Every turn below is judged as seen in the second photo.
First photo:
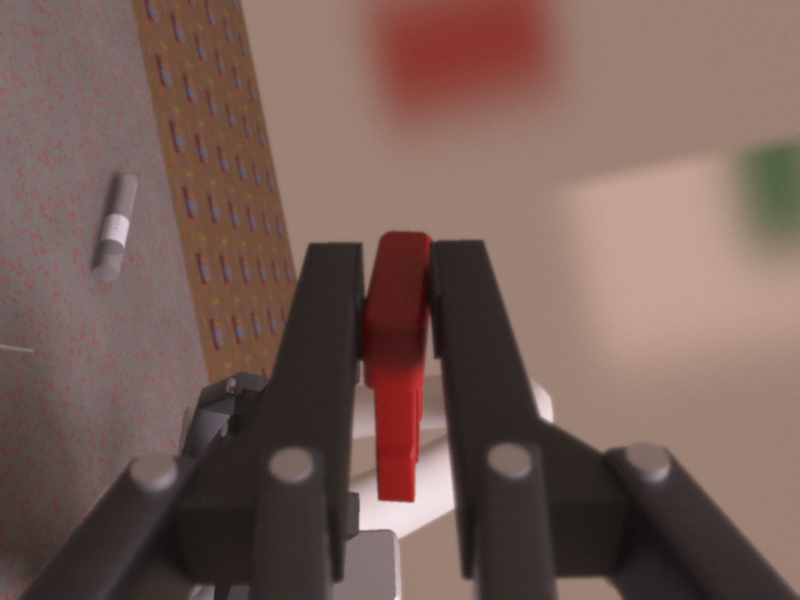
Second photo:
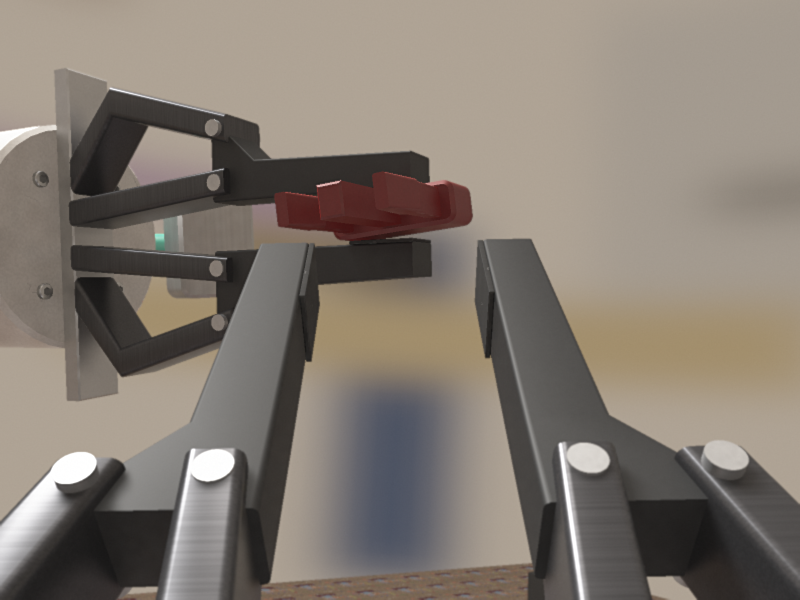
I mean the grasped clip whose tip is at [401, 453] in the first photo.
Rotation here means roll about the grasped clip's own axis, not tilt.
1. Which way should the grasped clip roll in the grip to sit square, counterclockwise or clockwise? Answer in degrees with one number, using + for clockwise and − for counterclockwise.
+6
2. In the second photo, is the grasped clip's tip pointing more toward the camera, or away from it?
toward
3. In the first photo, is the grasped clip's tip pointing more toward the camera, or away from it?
away
